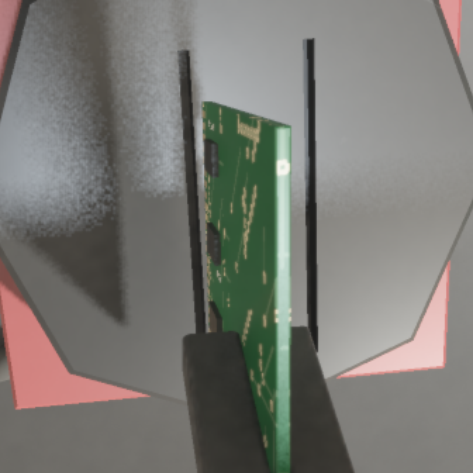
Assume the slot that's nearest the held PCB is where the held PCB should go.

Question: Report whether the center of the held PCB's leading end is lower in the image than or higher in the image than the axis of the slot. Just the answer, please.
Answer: Lower

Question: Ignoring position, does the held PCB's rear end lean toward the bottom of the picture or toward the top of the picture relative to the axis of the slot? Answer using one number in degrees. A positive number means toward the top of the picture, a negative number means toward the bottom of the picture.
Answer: 1

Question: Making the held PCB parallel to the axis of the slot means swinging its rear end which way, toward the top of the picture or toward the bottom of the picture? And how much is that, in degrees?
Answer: 1 degree down

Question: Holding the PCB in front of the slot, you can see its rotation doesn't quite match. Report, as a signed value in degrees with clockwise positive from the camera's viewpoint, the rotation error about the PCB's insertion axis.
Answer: +2 degrees

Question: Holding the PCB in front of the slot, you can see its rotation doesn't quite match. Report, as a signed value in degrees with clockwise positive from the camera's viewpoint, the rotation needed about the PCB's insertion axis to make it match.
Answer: -2 degrees

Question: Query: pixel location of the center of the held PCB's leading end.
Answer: (211, 281)

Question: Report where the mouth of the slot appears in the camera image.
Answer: (193, 217)

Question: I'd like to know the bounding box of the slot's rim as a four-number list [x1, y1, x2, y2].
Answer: [177, 52, 208, 361]

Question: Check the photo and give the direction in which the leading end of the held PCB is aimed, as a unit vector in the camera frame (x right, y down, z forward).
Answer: [-0.04, -0.32, 0.95]

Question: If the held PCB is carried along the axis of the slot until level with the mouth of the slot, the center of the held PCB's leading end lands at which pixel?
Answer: (199, 256)

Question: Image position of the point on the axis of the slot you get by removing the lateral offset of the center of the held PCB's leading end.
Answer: (205, 237)
